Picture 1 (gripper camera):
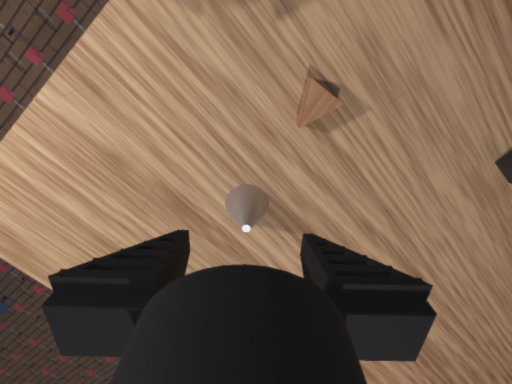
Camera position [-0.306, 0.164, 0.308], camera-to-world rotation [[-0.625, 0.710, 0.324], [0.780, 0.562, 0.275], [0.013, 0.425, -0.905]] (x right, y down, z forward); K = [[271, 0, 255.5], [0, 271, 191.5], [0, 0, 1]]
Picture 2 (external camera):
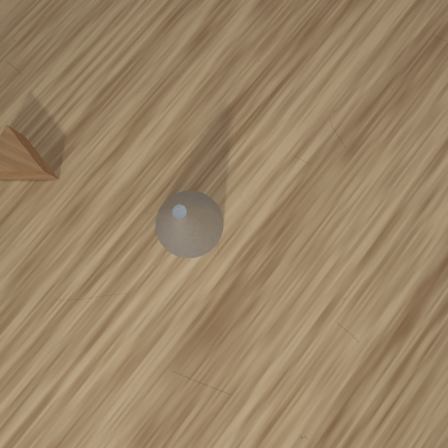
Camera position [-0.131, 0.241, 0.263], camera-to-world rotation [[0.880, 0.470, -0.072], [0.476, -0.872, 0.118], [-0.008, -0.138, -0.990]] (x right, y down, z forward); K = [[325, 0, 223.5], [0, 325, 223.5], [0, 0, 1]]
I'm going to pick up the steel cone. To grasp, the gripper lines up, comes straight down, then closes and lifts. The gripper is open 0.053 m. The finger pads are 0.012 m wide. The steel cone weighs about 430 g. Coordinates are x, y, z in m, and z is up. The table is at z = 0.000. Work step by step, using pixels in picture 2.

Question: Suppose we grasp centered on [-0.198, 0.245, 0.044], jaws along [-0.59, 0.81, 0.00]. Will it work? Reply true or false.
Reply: Open fingertips: [138, 179] and [146, 255]
Their height above the table: 0.044 m
Way in: clear.
Between the pads: nothing. They close 0.011 m to the side of it.
Answer: false
